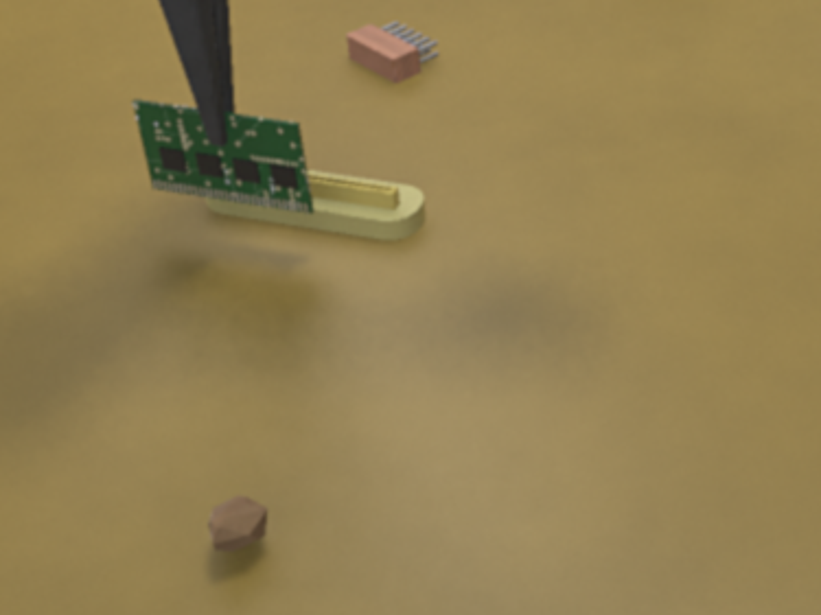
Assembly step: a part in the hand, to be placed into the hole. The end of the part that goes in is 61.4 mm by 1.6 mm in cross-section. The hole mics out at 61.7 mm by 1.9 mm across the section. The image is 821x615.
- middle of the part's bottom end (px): [232, 200]
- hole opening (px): [311, 177]
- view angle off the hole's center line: 59°
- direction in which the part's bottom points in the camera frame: [0.02, 0.79, 0.61]
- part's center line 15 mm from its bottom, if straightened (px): [225, 163]
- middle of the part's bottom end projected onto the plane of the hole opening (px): [233, 203]
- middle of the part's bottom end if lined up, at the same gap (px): [311, 174]
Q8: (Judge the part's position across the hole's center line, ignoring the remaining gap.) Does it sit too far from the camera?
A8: No.
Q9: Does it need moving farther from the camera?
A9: Yes.
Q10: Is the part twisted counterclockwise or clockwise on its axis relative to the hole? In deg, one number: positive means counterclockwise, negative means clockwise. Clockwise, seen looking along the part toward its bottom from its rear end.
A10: 0
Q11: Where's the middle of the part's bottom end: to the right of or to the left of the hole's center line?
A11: left
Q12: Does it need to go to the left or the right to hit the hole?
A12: right
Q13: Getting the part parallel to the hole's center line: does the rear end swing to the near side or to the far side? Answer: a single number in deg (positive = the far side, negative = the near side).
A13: 0
